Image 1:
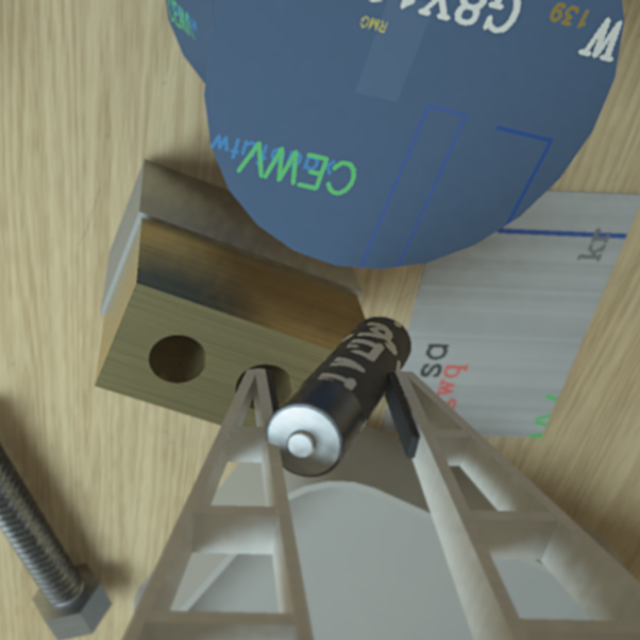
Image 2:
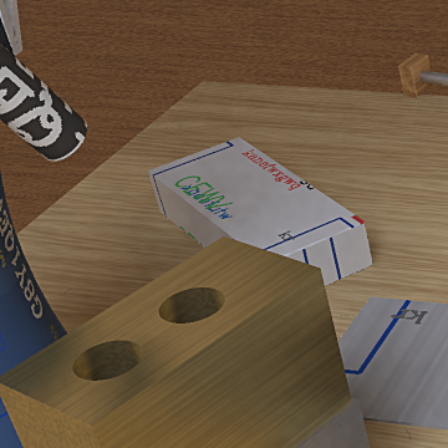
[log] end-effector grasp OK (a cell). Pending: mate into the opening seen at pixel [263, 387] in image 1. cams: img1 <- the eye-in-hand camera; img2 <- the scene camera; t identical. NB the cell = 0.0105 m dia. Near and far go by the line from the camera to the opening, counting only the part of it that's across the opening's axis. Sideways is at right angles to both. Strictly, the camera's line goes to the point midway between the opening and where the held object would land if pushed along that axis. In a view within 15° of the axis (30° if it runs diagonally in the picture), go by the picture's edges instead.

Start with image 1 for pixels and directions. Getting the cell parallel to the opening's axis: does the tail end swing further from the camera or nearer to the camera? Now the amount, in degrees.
further, 20.9 deg
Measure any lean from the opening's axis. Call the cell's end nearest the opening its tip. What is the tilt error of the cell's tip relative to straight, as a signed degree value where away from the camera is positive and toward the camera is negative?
+20.9°
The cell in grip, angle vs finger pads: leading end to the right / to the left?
right
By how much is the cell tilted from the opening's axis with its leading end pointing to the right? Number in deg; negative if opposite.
20.7
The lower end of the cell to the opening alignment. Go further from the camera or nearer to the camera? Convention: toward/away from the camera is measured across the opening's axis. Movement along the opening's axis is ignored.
further
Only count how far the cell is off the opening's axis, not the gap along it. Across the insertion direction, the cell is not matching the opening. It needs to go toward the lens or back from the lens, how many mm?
Back from the lens, 21.1 mm.
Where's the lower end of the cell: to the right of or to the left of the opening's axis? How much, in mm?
right, 23.6 mm
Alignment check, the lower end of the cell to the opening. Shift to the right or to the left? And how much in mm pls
left, 23.6 mm
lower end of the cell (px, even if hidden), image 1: (380, 344)
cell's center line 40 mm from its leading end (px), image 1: (312, 430)
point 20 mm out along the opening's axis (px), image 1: (272, 445)
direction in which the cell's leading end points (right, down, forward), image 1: [0.47, -0.35, 0.81]
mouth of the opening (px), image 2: (192, 305)
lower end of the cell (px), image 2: (66, 140)
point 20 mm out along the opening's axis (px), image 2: (162, 212)
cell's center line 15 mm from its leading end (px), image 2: (9, 89)
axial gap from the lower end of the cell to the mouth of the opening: 25.6 mm
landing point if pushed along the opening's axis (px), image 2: (106, 254)
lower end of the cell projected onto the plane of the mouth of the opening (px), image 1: (354, 276)
